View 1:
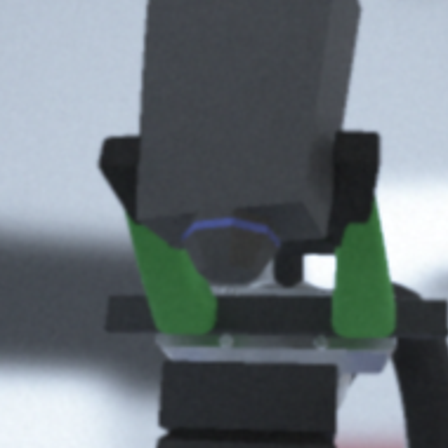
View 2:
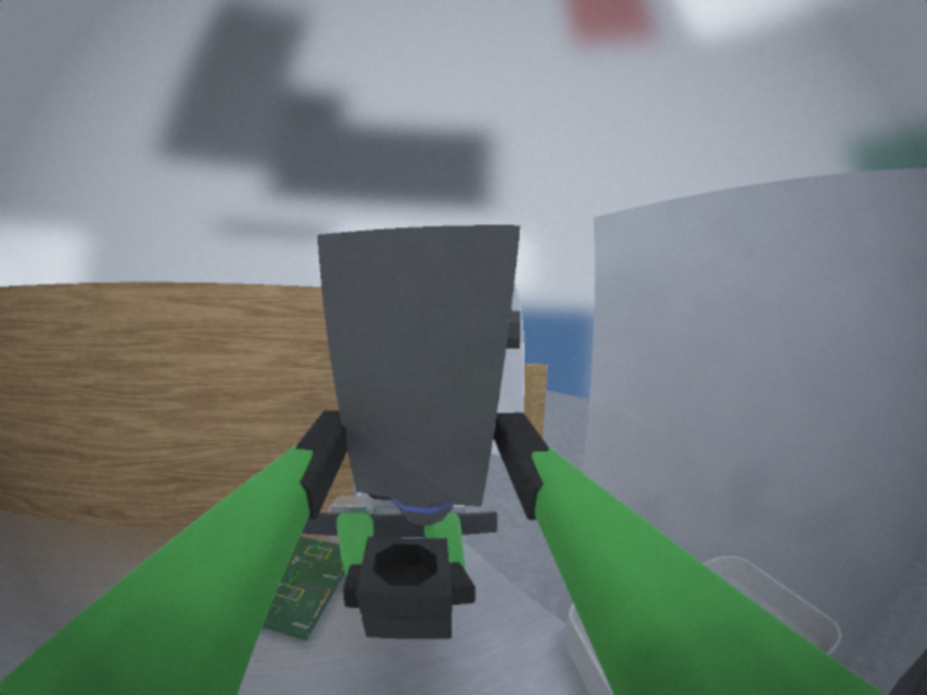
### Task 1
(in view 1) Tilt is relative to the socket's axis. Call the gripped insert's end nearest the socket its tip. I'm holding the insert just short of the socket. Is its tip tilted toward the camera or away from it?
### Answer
Away from the camera.

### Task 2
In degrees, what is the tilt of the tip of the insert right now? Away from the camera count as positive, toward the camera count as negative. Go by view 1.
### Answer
+4°

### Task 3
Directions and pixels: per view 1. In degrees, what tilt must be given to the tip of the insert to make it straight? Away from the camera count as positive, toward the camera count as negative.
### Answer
-4°

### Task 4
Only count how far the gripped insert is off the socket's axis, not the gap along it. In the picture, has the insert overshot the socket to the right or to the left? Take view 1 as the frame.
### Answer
It has overshot to the left.

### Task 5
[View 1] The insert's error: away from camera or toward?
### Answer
Away from the camera.

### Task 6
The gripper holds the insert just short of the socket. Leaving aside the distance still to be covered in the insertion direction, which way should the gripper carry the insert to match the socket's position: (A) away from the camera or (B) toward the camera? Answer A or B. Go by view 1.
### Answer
B
